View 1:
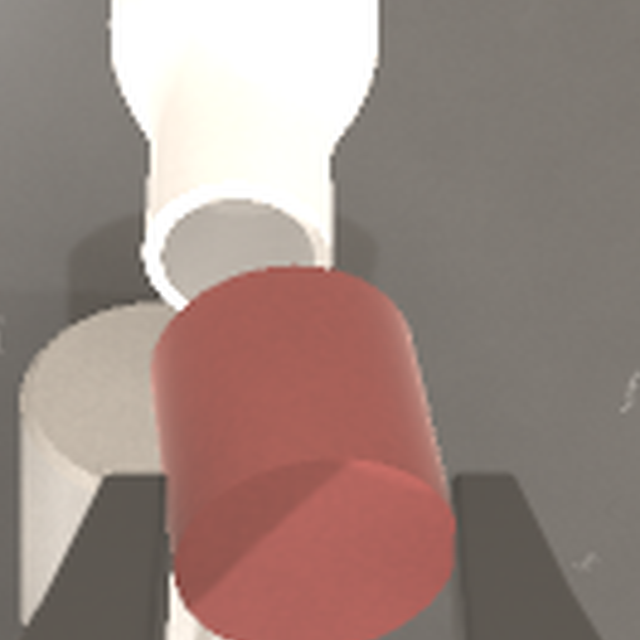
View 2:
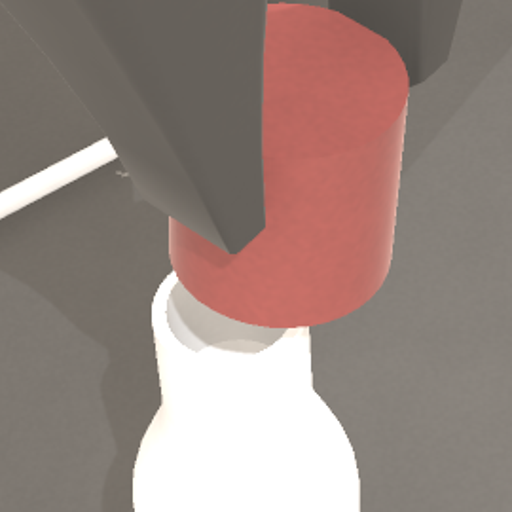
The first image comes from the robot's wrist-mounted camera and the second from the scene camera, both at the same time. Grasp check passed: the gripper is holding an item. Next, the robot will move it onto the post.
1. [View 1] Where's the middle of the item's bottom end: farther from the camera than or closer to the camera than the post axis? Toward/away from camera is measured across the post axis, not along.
Farther

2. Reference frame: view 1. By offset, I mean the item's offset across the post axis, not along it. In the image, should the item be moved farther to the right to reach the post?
No

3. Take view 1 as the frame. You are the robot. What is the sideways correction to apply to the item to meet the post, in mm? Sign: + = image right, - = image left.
-3.2 mm

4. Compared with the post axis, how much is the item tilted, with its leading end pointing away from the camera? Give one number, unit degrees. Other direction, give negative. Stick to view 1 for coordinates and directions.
0

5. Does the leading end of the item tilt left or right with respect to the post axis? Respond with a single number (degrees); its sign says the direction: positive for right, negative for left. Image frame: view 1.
-7

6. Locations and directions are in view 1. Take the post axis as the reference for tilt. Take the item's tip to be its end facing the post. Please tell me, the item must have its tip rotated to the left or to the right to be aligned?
To the right.

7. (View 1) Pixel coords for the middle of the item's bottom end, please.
(281, 364)

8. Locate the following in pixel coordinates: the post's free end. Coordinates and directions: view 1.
(237, 259)

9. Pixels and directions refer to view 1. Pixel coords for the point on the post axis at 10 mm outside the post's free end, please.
(234, 355)

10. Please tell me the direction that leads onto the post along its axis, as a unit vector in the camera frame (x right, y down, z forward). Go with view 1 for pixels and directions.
[-0.01, -0.72, 0.69]

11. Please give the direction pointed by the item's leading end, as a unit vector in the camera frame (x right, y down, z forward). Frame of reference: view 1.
[-0.14, -0.72, 0.68]

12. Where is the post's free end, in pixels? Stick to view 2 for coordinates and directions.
(229, 308)

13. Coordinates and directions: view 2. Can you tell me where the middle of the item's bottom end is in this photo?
(280, 250)

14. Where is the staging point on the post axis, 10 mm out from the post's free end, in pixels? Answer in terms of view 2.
(222, 232)

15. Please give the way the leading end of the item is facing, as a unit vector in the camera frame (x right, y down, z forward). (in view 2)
[-0.07, 0.69, 0.72]

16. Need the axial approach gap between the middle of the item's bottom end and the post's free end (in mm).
7.3 mm

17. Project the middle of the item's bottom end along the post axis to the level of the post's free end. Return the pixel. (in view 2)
(283, 304)

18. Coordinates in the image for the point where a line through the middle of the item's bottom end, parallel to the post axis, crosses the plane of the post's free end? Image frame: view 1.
(282, 295)
